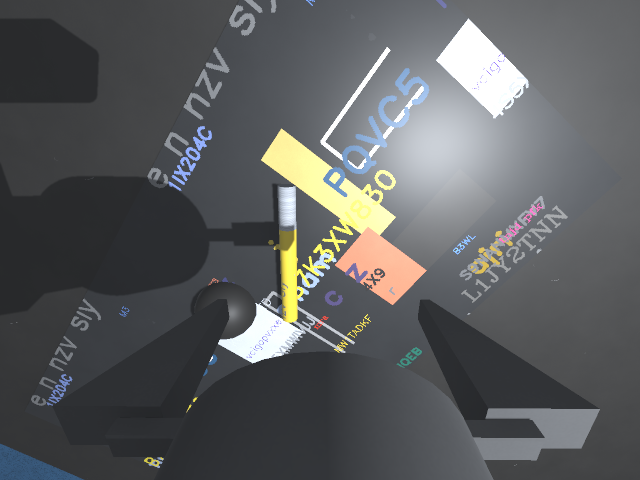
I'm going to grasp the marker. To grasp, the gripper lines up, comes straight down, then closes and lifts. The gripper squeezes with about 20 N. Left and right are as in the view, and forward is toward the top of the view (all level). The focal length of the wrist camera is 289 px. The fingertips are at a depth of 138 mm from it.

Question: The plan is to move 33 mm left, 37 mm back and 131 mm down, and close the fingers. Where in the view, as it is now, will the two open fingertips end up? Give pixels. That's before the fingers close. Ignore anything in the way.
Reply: (240, 260) and (336, 260)

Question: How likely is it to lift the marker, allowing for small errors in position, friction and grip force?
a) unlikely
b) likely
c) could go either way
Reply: a

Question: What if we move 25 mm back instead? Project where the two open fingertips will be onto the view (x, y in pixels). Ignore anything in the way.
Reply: (233, 350) and (412, 351)

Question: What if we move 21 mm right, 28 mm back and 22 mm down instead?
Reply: (281, 327) and (437, 327)

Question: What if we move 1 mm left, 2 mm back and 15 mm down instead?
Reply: (235, 295) and (408, 295)

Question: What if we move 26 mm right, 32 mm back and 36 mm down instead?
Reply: (291, 318) and (435, 318)

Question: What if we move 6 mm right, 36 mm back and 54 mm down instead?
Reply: (266, 307) and (396, 307)

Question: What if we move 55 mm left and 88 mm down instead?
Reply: (191, 240) and (310, 240)

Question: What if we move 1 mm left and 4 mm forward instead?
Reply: (224, 300) and (416, 300)

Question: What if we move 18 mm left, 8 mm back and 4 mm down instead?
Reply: (195, 317) and (377, 317)
